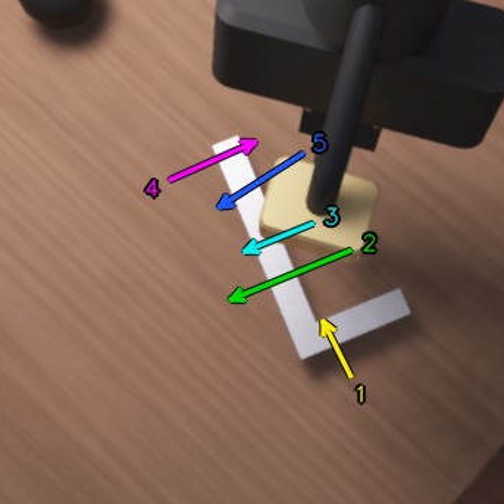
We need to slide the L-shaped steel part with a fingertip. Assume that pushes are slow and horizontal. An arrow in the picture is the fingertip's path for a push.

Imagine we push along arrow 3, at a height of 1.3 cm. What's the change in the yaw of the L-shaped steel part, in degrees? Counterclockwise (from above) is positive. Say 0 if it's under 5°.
25
